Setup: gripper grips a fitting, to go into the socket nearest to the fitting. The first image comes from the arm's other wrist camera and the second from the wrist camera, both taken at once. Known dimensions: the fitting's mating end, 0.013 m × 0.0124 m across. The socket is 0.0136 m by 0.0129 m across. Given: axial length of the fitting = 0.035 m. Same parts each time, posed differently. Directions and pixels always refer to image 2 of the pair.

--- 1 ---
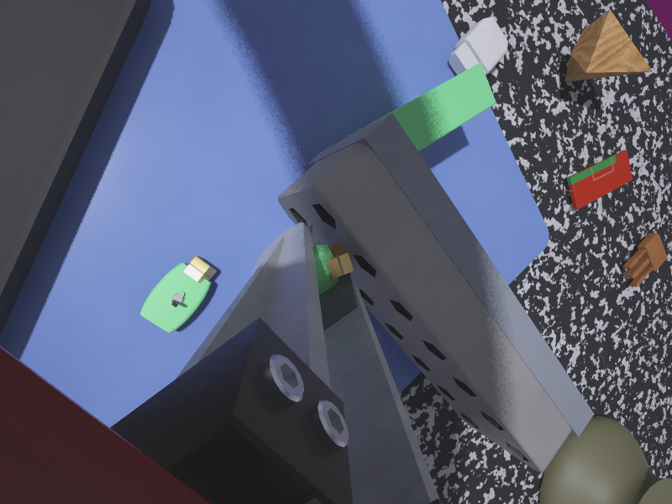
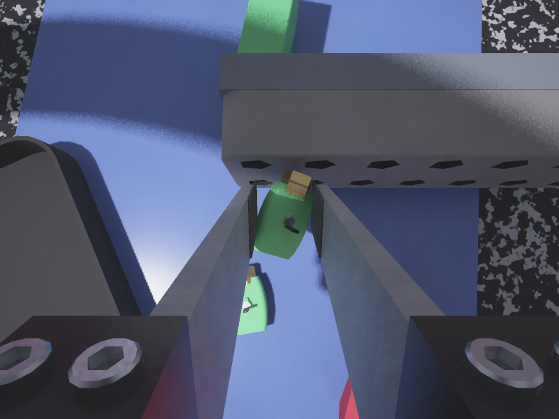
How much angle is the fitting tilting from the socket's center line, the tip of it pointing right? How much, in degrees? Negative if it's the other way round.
21

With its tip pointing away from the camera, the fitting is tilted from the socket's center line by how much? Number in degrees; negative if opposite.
-8

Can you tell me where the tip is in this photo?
(300, 173)

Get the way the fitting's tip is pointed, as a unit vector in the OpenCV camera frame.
[0.35, -0.94, -0.05]

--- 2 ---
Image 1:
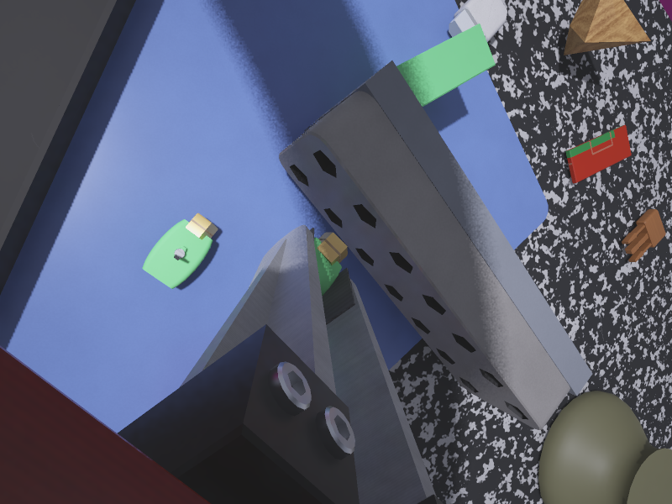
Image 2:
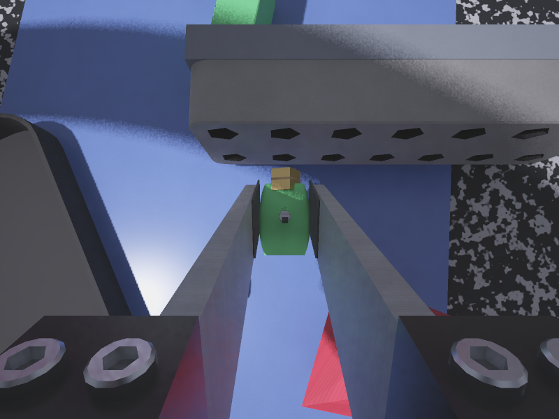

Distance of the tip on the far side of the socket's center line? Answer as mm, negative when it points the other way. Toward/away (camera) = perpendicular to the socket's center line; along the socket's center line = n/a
0.0

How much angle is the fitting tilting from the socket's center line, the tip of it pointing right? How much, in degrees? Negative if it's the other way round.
0

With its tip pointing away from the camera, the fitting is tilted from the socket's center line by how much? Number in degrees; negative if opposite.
0

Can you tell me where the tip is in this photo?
(284, 170)

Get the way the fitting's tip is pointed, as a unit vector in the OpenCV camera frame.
[0.00, -0.99, 0.13]
